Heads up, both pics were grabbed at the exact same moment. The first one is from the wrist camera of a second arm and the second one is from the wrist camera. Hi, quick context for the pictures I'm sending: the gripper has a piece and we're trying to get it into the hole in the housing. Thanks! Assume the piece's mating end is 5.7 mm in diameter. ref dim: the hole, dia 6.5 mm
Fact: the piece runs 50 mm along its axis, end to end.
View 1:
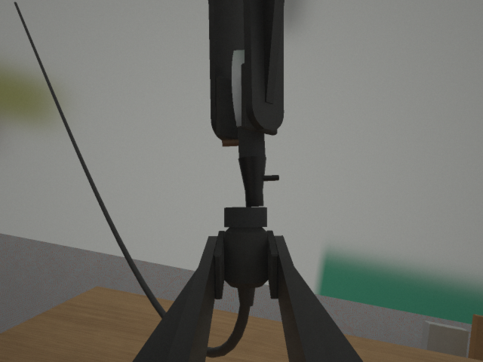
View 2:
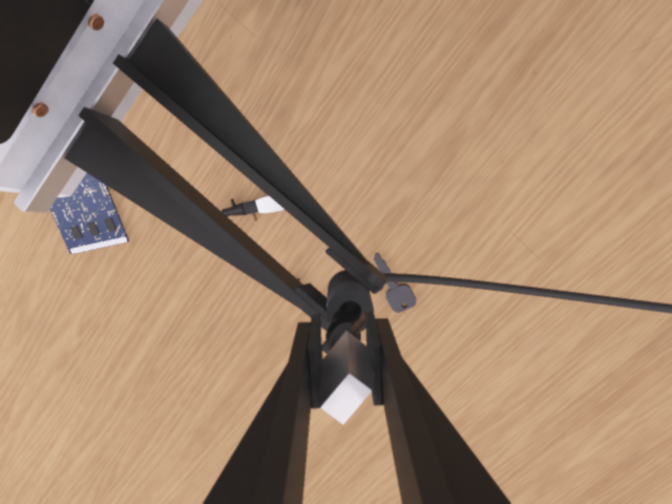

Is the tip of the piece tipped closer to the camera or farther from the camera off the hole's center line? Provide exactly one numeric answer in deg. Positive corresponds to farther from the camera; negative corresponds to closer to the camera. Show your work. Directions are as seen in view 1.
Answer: Tip at (254, 206)
20 mm back along its center line: (251, 144)
If it were straight, that would be at (254, 144)
The difference has a component of 0.5 px closer to the camera
At about 0.67 px/mm, that's 0.5 / 0.67 = 0.7 mm
Its back end leans asin(0.7 / 20) = 2° that way, so its tip points farther from the camera
Answer: 2

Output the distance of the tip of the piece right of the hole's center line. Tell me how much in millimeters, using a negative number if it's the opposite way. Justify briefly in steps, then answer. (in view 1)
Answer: Tip at (254, 206), hole at (245, 207)
Gap along the axis ≈ 0.3 mm
Pushed straight in, it lands at (254, 207)
Its miss has a component of 9.3 px right
Scale that way ≈ 3.16 px/mm
Offset = 9.3 / 3.16 = 2.9 mm
Answer: 2.9
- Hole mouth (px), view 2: (350, 311)
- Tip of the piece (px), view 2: (342, 318)
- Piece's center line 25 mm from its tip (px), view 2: (344, 350)
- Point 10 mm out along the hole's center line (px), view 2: (351, 324)
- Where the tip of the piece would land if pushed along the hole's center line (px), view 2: (342, 318)

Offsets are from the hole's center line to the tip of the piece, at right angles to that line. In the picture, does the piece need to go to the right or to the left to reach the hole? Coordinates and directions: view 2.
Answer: It needs to go to the right.

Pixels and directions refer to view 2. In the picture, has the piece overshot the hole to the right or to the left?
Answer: It has overshot to the left.
